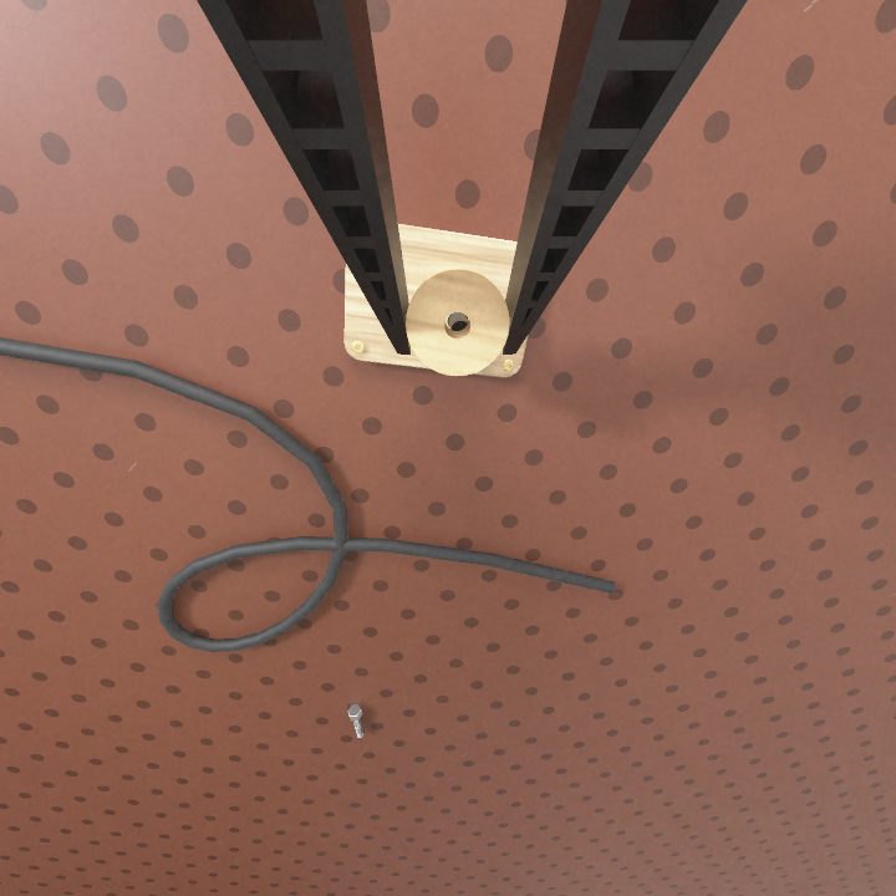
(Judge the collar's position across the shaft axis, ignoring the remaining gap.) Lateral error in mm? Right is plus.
-1.6 mm

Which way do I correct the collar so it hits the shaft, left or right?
right

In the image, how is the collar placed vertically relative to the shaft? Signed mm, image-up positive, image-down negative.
+4.5 mm

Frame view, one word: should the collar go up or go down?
down
